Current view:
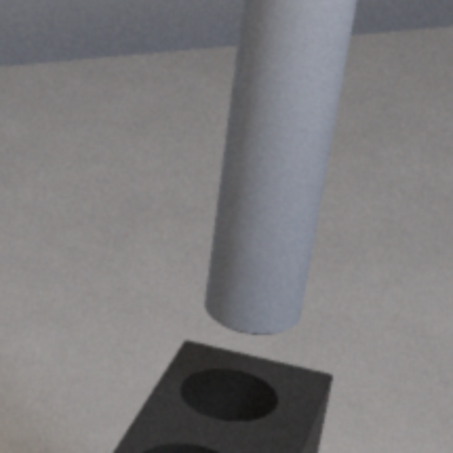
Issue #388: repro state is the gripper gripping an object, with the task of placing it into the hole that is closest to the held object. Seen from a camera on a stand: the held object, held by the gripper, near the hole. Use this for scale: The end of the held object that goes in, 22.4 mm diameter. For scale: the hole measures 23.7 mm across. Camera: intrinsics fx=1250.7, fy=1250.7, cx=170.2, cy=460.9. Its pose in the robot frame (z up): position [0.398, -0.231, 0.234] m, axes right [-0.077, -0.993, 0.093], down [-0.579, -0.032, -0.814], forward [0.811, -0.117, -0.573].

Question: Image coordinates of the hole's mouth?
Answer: (229, 394)

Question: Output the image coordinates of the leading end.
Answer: (252, 313)

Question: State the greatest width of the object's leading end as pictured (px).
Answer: 87 px

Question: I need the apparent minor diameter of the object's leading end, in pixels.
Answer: 41 px

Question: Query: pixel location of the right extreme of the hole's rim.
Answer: (278, 401)

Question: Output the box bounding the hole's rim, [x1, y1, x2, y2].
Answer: [180, 368, 278, 421]

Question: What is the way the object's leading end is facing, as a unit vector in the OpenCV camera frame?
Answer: [-0.10, 0.81, 0.58]

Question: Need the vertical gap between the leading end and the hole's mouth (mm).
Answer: 20.6 mm

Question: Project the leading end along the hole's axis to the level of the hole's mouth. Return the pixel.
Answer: (240, 388)

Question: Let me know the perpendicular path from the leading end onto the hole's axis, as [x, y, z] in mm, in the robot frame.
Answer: [-3.0, 3.2, 0.0]

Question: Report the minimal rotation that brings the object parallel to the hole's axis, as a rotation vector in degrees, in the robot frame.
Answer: [0, 0, 0]

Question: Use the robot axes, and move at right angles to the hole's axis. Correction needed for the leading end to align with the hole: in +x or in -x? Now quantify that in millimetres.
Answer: -x, 3.0 mm

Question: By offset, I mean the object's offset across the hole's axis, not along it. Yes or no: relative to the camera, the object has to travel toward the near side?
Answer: Yes

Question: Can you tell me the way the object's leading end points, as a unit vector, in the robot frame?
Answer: [0.01, 0.00, -1.00]
